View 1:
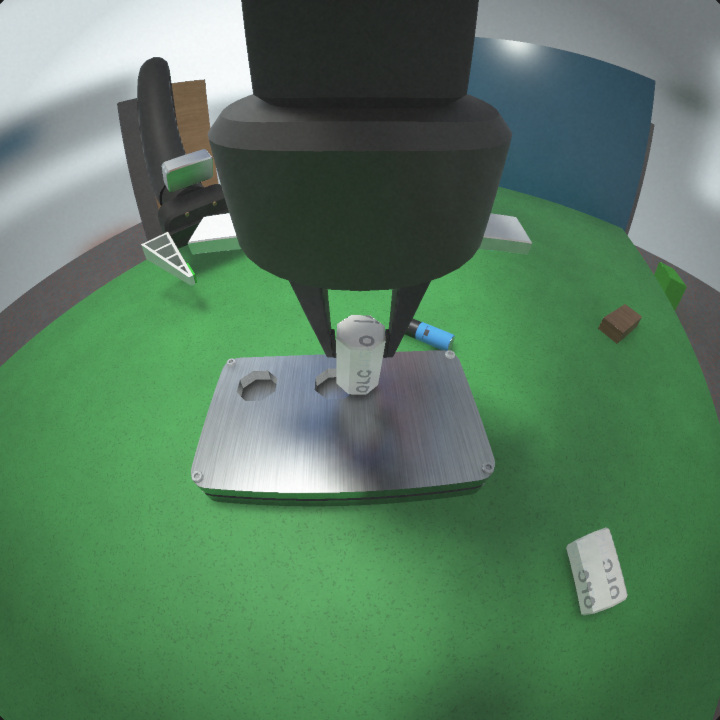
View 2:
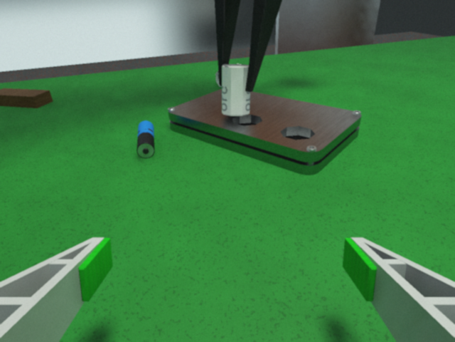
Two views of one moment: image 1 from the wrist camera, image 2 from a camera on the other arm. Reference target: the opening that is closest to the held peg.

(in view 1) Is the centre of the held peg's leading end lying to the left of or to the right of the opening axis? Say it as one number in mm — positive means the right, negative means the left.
12.9
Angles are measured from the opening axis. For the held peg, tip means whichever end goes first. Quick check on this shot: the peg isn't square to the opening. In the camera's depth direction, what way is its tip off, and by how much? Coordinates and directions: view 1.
Away from the camera, 8°
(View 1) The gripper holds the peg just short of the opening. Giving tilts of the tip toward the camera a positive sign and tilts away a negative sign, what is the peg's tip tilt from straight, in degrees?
-8°
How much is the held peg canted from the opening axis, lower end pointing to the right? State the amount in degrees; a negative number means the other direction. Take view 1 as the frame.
-3
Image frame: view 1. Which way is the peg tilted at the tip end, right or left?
Left
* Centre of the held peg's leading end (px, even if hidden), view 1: [357, 378]
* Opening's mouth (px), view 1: [335, 383]
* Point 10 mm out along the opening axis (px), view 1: [334, 371]
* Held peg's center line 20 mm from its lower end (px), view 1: [359, 356]
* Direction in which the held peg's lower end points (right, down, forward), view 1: [-0.05, 0.62, 0.78]
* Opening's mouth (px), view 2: [247, 119]
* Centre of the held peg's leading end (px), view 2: [235, 113]
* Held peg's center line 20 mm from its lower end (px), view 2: [235, 90]
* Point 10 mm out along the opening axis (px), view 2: [247, 108]
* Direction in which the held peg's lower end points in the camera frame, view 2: [-0.01, 0.93, 0.38]
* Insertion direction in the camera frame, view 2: [0.04, 0.86, 0.51]
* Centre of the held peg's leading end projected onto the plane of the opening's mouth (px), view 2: [235, 116]
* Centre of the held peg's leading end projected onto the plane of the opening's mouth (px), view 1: [357, 382]
